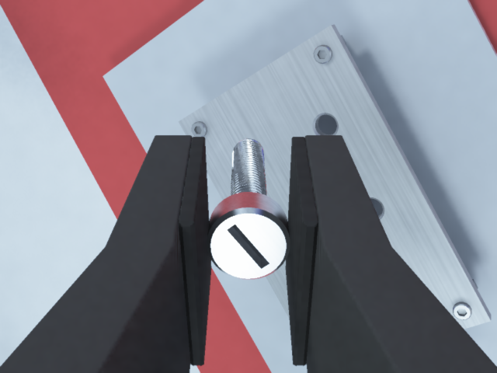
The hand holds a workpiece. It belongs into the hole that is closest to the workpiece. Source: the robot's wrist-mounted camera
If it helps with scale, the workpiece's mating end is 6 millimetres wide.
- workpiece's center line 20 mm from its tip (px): (248, 200)
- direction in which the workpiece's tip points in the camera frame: [0.00, -0.43, 0.90]
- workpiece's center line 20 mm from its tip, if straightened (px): (199, 181)
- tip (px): (248, 152)
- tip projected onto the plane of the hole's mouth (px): (328, 106)

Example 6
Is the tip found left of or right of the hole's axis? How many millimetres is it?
right, 0.5 mm
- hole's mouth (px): (325, 126)
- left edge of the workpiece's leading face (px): (233, 153)

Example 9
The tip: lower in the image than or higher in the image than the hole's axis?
higher

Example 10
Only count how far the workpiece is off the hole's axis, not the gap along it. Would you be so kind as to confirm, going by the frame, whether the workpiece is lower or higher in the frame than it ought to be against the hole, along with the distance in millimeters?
Higher, 5.6 mm

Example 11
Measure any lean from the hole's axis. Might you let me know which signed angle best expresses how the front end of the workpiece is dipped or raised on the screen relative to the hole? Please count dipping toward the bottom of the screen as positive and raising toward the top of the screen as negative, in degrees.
-8°
